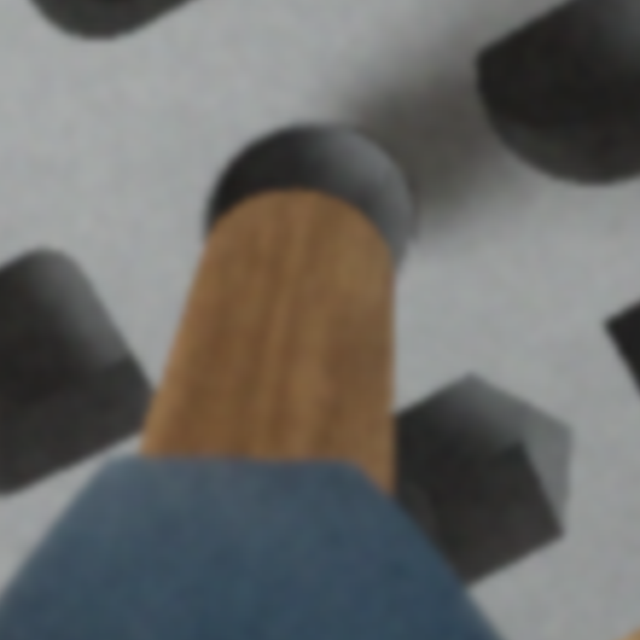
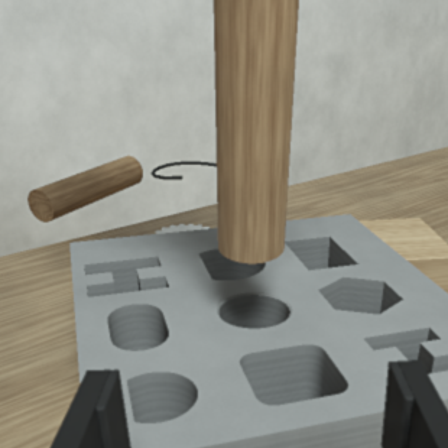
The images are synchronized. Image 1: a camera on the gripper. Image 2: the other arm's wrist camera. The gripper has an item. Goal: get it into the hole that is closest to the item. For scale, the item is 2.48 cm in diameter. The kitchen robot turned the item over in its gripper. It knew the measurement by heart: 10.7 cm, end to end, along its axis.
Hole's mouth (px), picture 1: (310, 225)
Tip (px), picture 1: (295, 284)
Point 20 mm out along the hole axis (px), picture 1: (319, 266)
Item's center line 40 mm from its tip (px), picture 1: (274, 414)
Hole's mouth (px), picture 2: (254, 309)
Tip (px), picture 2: (251, 246)
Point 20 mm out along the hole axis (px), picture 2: (254, 263)
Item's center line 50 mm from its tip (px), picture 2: (254, 107)
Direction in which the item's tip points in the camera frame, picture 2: [-0.04, 0.78, 0.63]
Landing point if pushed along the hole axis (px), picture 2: (251, 313)
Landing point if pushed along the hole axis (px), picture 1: (284, 223)
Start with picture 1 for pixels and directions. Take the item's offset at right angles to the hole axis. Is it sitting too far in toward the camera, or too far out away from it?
Too far in toward the camera
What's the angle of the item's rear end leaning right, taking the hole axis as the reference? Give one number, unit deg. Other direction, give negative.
-6
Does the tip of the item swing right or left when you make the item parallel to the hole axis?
Left
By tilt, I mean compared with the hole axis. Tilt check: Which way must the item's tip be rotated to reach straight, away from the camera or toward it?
The tip must be rotated 2° away from the camera.
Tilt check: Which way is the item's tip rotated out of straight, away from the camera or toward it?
The tip is rotated 2° toward the camera.
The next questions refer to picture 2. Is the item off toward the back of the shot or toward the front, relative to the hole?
Toward the front
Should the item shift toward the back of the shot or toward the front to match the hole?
Toward the back
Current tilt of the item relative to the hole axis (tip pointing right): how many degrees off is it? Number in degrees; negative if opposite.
-1
